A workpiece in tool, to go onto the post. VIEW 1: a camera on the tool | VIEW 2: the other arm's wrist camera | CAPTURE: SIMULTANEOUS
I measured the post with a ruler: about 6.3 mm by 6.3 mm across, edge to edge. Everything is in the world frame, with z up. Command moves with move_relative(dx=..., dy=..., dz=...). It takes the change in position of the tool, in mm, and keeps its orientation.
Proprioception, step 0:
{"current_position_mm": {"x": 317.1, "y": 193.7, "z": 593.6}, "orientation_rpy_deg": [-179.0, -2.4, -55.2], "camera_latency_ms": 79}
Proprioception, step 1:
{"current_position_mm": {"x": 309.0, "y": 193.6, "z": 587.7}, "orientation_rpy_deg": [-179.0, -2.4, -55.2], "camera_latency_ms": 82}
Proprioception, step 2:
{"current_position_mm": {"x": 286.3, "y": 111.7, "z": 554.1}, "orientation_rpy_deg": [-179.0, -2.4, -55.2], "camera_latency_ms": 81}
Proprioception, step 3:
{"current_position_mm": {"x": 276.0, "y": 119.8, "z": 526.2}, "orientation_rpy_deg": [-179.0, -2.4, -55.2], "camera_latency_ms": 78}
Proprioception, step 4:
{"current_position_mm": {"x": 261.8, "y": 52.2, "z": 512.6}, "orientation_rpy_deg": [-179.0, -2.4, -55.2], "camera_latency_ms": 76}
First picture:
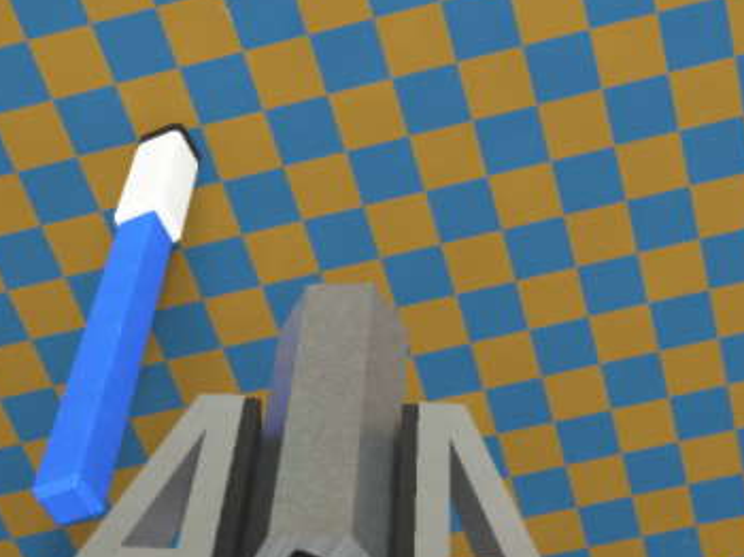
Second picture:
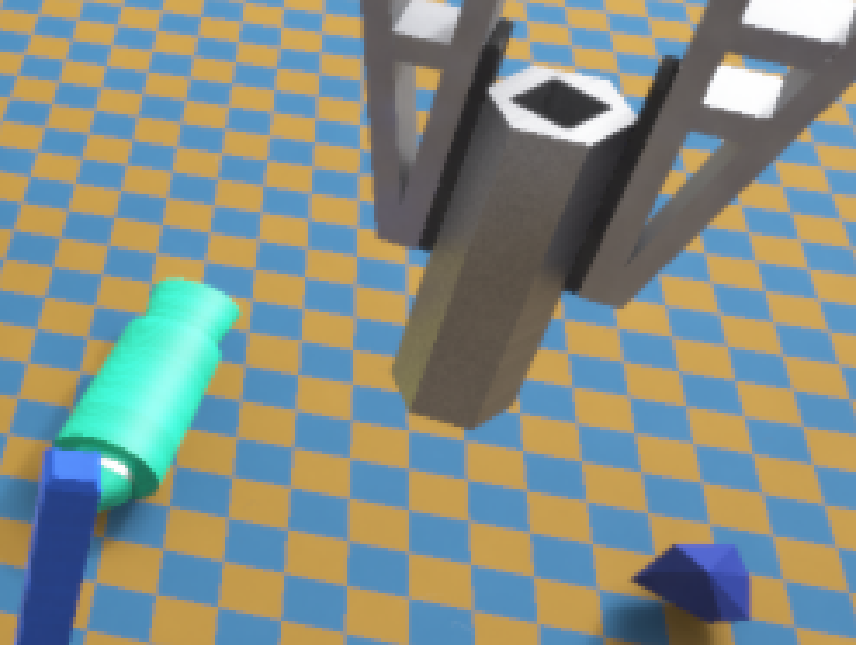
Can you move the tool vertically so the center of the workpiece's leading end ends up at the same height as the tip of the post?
move_relative(dx=0.0, dy=0.0, dz=-4.1)
